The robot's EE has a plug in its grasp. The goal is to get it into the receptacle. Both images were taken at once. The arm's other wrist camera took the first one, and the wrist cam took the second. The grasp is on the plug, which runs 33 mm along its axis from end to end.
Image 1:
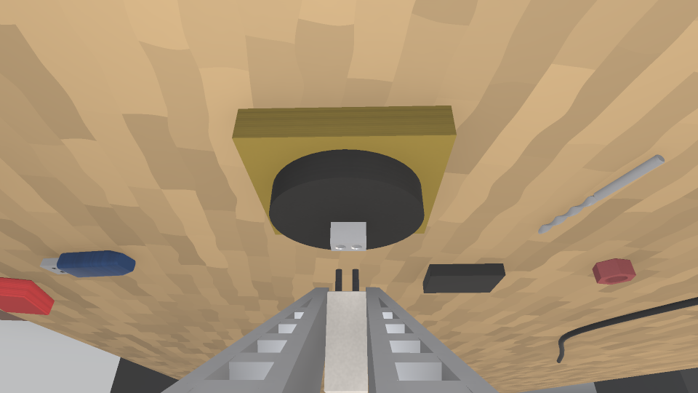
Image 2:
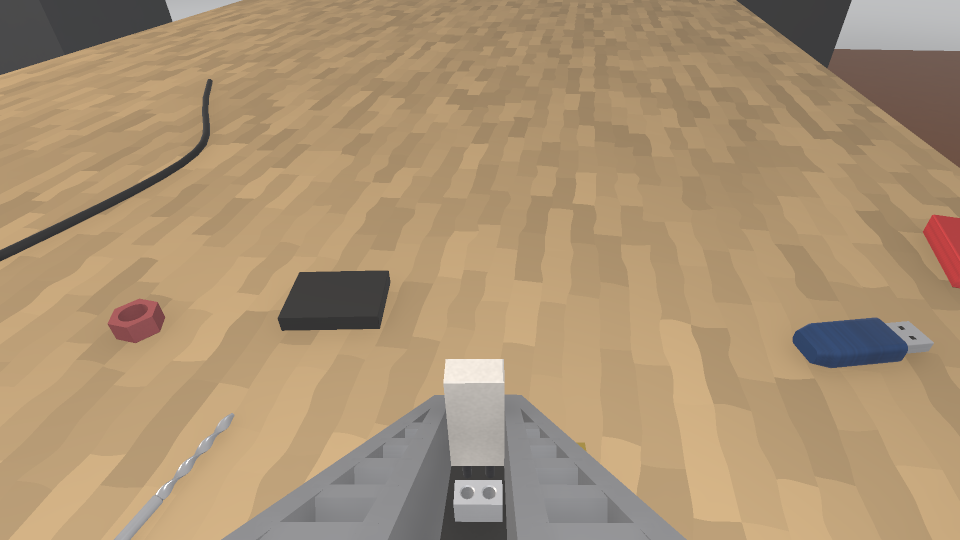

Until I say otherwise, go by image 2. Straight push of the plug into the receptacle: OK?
Yes. It's lined up and straight, so guide it straight in.
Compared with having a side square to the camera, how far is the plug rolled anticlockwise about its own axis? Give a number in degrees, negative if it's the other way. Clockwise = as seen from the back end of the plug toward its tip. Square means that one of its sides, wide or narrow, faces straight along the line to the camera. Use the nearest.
-3
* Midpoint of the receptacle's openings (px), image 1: [348, 247]
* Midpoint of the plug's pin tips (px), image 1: [347, 270]
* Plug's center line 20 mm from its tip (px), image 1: [346, 339]
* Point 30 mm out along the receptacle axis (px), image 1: [347, 348]
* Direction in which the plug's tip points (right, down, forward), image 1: [0.00, -0.86, 0.51]
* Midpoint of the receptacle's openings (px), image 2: [478, 492]
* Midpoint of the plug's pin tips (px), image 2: [478, 474]
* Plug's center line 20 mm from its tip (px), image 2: [476, 416]
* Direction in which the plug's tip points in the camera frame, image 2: [0.02, 0.81, 0.58]
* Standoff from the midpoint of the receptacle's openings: 0.77 cm
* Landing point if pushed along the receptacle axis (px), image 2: [479, 493]
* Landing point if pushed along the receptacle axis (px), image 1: [347, 246]
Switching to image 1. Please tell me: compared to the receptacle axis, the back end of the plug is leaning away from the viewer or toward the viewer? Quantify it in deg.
0°
